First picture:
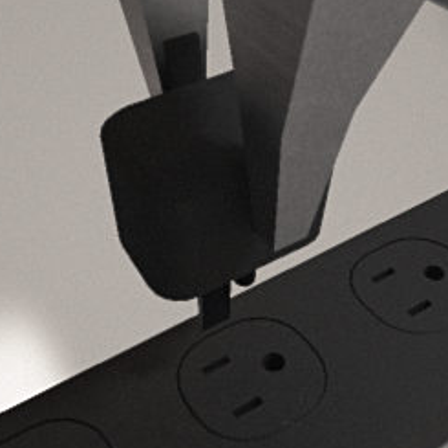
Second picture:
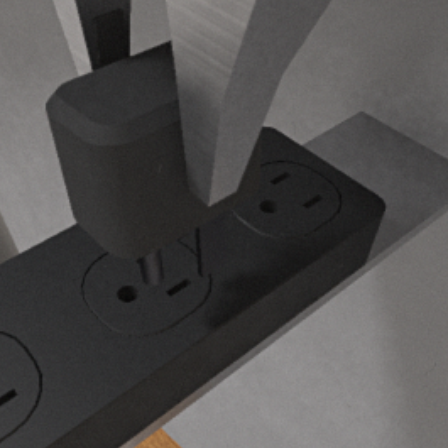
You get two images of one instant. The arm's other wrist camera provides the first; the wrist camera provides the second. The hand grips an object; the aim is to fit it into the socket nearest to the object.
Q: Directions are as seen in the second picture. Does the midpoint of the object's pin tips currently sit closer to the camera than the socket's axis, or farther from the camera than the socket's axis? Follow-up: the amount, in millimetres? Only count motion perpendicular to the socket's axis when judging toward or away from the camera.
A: closer, 9.1 mm

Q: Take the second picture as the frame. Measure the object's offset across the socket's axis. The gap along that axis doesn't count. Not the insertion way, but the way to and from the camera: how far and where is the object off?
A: 9.1 mm too close to the camera
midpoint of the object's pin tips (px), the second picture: (174, 265)
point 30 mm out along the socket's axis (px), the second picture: (140, 193)
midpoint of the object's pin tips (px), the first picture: (220, 290)
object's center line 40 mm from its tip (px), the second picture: (156, 98)
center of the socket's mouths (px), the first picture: (251, 374)
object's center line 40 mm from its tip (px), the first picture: (222, 137)
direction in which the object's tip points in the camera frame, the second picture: [0.09, 0.74, 0.67]
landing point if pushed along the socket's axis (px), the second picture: (175, 310)

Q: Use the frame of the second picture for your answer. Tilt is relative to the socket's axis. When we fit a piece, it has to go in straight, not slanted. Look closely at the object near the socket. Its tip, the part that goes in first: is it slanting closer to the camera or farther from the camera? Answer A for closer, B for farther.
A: A

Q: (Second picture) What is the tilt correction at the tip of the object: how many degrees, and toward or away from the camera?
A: 6° away from the camera
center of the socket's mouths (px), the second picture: (146, 281)
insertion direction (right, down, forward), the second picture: [0.03, 0.67, 0.74]
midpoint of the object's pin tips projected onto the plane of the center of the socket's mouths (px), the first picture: (223, 339)
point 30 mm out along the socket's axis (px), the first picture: (250, 280)

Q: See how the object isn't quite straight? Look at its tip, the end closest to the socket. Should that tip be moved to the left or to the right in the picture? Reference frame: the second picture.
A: Left

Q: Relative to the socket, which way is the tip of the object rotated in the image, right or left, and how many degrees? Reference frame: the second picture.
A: Right, 4 degrees

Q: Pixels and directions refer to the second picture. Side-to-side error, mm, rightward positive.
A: 6.7 mm

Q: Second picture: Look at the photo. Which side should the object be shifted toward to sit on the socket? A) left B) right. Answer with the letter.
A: A

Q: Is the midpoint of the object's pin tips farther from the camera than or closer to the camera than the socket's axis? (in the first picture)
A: farther
